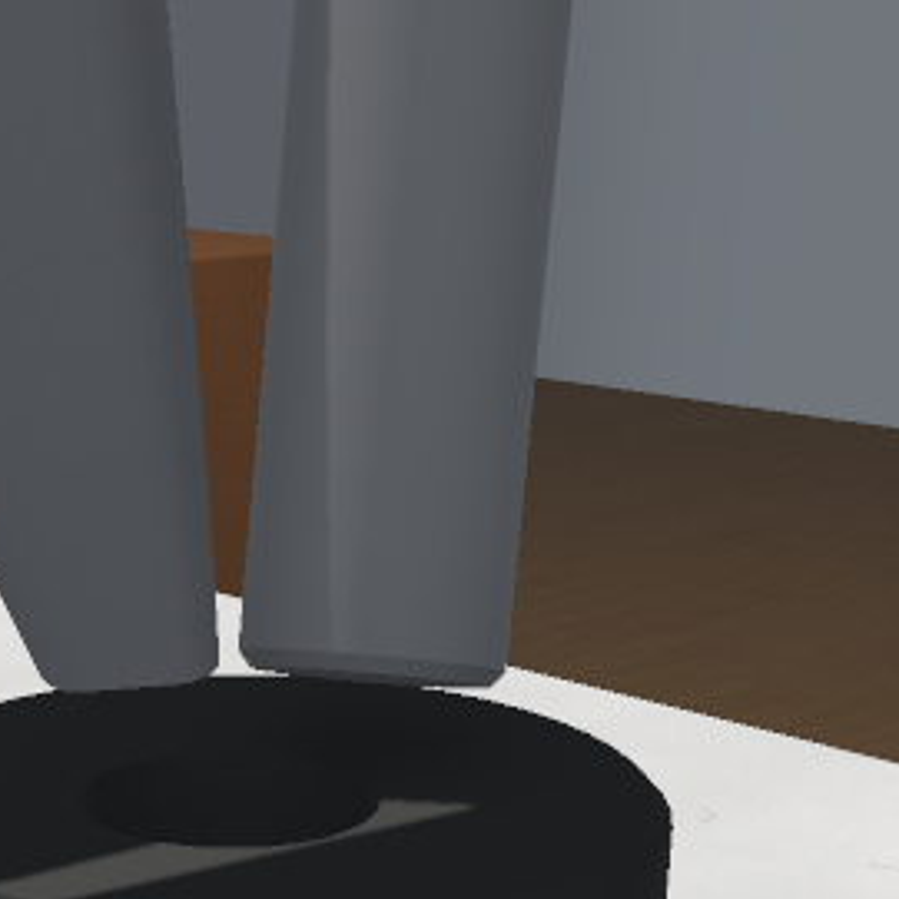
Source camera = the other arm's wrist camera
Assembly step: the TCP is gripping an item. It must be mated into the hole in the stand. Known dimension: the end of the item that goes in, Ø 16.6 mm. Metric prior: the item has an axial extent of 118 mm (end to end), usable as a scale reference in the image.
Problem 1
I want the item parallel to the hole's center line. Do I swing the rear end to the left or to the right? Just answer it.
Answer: left

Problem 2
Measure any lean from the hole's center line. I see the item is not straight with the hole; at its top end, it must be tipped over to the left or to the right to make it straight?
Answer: It must be tipped to the left.

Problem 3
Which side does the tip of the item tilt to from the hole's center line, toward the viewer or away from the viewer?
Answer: toward

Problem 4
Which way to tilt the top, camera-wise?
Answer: Toward the camera.

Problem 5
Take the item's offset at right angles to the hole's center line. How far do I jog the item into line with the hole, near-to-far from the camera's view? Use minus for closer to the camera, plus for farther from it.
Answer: -10.1 mm

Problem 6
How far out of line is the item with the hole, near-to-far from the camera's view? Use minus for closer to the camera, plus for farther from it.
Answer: +10.1 mm

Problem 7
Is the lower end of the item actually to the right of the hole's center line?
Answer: yes

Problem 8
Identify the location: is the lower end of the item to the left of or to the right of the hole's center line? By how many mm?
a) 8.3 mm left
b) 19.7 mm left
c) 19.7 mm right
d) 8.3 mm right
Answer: d

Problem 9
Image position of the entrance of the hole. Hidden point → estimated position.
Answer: (229, 797)

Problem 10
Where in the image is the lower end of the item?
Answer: (369, 677)

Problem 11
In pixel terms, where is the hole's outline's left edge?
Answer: (79, 794)

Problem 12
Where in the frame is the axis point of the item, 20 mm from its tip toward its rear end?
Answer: (400, 348)

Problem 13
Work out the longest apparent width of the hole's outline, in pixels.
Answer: 300

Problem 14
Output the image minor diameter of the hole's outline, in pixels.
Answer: 96

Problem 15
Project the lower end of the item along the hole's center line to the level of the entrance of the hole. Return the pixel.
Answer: (367, 747)

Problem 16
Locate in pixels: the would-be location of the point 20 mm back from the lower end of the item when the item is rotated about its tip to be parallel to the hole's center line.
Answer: (380, 344)
